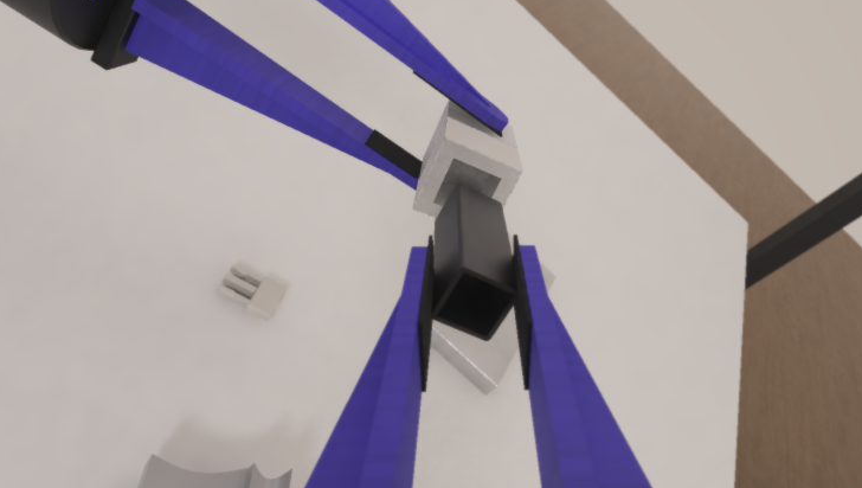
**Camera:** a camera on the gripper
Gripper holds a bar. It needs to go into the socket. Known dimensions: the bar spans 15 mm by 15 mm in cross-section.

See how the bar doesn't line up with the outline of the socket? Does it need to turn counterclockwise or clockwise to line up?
counterclockwise
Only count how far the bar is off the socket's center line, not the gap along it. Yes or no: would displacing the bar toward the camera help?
Yes
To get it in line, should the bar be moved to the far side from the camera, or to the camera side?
To the camera side, 3.5 mm.
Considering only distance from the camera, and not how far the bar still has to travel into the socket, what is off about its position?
It is too far from the camera
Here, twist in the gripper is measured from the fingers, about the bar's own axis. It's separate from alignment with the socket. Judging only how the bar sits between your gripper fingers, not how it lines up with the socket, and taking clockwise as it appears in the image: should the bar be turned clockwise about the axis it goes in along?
No
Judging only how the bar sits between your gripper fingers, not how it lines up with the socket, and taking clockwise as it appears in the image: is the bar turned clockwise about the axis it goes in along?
Yes
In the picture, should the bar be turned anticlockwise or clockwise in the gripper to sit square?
anticlockwise
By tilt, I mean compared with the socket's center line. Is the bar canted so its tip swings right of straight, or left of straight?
Left
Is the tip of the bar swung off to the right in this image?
No.
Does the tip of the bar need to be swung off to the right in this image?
Yes.
